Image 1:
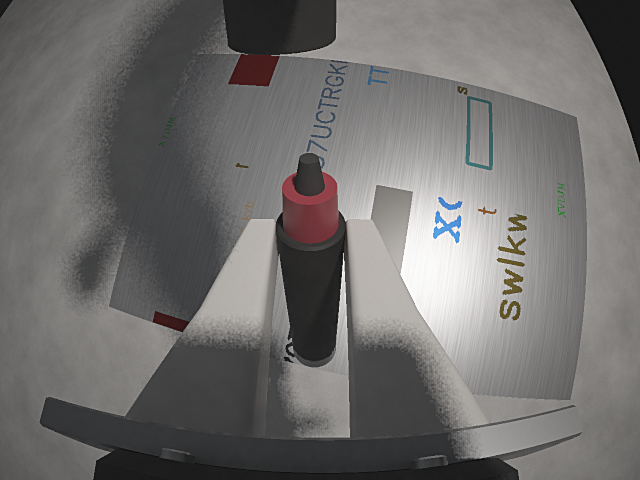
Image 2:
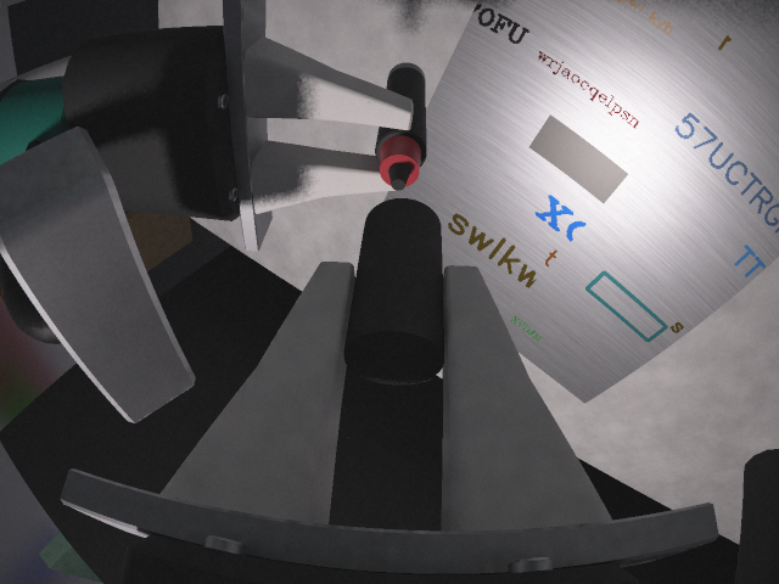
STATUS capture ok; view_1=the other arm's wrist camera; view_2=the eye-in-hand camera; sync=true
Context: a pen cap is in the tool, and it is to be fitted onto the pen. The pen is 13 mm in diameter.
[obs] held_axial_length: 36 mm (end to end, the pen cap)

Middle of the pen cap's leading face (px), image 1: [281, 39]
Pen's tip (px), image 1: [308, 158]
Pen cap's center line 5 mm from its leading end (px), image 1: [280, 11]
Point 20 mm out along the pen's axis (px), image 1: [306, 61]
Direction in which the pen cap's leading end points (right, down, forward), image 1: [0.00, 0.67, 0.75]
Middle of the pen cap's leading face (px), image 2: [402, 228]
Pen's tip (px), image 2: [398, 185]
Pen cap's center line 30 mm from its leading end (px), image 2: [395, 333]
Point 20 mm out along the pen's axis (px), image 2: [394, 230]
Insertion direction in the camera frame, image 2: [0.06, -0.75, 0.66]
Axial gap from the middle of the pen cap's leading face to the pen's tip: 23.7 mm
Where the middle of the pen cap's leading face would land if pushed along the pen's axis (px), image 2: [405, 173]
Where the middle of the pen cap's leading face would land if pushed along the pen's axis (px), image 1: [288, 154]
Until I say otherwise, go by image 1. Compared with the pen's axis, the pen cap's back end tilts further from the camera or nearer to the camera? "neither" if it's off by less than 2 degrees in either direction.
neither
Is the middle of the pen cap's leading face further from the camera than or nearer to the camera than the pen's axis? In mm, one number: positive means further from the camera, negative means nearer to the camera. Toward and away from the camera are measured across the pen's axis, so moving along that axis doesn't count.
1.9
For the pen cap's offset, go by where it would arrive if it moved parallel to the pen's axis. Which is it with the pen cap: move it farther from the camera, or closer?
Move it closer to the camera, 1.9 mm.
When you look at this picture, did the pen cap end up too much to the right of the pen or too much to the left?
left
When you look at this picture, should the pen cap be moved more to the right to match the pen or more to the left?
right
